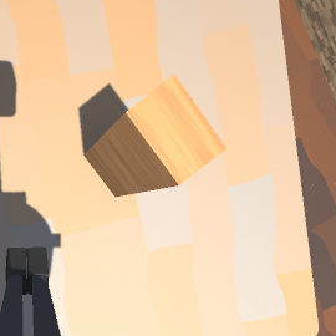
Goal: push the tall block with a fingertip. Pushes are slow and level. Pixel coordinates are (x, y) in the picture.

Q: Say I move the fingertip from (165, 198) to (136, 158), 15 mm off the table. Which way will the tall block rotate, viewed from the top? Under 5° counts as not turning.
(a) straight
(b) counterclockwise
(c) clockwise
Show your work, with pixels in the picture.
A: In the picture, it goes mostly up.
The center of mass is at (136, 152). Projected to the push's height, it's at (118, 162).
The push's line passes right of the center of mass.
Pushing up, right of the center of mass, turns it counterclockwise.
Answer: b
